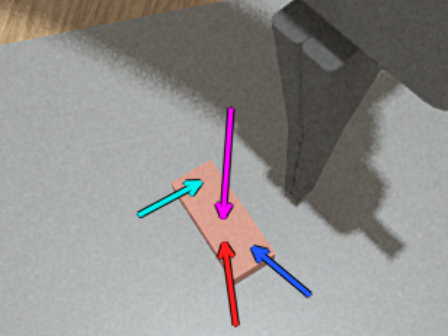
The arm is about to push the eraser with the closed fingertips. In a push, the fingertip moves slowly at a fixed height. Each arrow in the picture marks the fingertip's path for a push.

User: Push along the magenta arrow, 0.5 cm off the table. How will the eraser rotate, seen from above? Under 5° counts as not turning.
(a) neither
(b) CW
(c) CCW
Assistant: c
